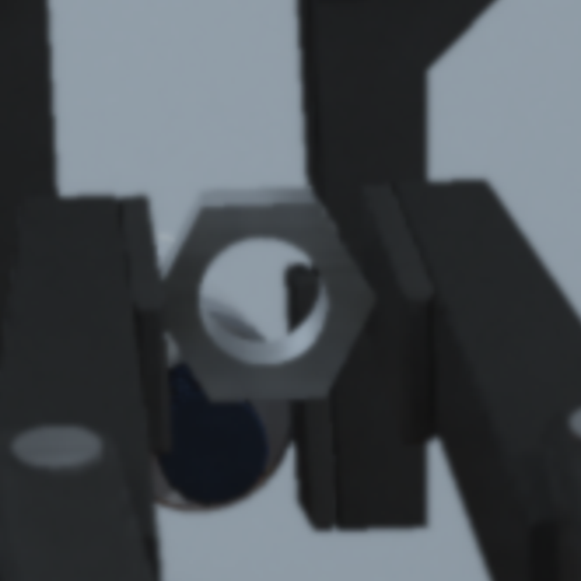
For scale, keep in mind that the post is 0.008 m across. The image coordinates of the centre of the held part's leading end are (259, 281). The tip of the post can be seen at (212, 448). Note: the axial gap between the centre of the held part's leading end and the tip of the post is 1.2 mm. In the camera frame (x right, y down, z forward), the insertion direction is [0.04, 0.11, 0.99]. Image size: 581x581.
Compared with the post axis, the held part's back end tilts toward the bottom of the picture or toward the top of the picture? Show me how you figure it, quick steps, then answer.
Leading end at (259, 281)
10 mm back along its center line: (264, 312)
If it were straight, that would be at (272, 293)
The difference has a component of 18.5 px toward the bottom of the picture
At about 15.76 px/mm, that's 18.5 / 15.76 = 1.2 mm
Its back end leans asin(1.2 / 10) = 7° that way, so its leading end points toward the top of the picture
So: Down

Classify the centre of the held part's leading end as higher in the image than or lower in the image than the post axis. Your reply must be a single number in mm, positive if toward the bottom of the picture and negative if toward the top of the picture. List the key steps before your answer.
Leading end at (259, 281), post at (212, 448)
Gap along the axis ≈ 1.2 mm
Pushed straight on, it lands at (258, 279)
Its miss has a component of 169.1 px toward the top of the picture
Scale that way ≈ 14.87 px/mm
Offset = 169.1 / 14.87 = 11.4 mm
So: -11.4

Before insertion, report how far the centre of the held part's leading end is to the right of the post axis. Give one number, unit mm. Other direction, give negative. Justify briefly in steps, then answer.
Leading end at (259, 281), post at (212, 448)
Gap along the axis ≈ 1.2 mm
Pushed straight on, it lands at (258, 279)
Its miss has a component of 47.5 px to the right
Scale that way ≈ 14.67 px/mm
Offset = 47.5 / 14.67 = 3.2 mm
So: 3.2

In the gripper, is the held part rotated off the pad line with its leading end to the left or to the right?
Right
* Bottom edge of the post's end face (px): (213, 506)
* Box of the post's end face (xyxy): [156, 391, 269, 505]
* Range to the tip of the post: 18.6 cm
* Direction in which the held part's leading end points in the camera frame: [0.09, -0.01, 1.00]
